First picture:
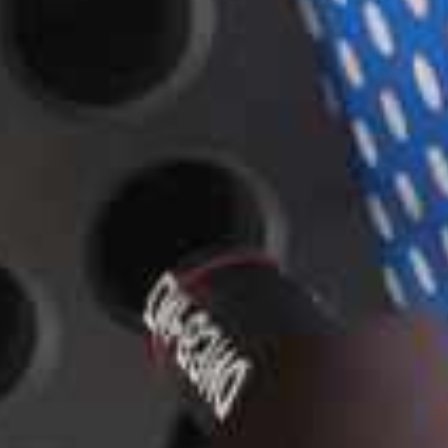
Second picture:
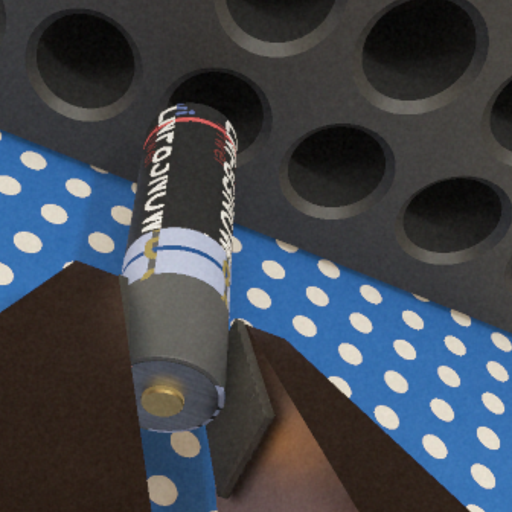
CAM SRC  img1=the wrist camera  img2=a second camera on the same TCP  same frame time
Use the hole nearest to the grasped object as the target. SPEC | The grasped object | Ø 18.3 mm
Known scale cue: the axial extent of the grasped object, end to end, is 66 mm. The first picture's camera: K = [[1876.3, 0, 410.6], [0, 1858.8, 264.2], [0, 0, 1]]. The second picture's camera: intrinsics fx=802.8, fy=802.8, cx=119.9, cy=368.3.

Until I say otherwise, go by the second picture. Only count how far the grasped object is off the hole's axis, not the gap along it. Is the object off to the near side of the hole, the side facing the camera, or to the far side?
near
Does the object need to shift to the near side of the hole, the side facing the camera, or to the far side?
far
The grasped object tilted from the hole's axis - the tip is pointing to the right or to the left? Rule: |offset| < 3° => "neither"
neither
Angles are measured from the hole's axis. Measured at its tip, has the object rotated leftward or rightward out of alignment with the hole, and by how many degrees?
Leftward, 2°
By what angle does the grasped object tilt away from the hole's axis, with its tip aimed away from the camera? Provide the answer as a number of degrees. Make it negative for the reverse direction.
-1
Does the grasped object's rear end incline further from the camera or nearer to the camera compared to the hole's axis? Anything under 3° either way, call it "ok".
ok
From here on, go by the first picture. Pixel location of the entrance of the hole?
[187, 247]
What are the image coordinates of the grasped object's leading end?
[221, 319]
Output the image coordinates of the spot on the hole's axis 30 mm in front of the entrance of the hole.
[267, 341]
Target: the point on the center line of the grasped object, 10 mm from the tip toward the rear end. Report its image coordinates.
[248, 349]
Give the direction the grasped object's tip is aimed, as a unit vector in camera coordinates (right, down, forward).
[-0.38, -0.30, 0.88]
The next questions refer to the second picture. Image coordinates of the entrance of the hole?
[213, 122]
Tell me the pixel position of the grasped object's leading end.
[190, 143]
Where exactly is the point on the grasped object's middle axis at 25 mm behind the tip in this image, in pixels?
[181, 223]
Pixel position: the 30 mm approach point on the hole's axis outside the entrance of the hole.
[201, 209]
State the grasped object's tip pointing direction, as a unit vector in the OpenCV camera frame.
[0.12, -0.76, 0.64]
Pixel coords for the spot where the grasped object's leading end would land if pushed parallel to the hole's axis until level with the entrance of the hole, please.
[196, 110]
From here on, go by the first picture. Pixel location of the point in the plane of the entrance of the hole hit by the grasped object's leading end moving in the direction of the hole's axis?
[191, 282]
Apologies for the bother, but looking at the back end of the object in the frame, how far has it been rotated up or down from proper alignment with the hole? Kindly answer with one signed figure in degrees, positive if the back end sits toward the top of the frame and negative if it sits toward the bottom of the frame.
+2°
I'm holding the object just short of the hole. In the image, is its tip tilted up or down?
Down
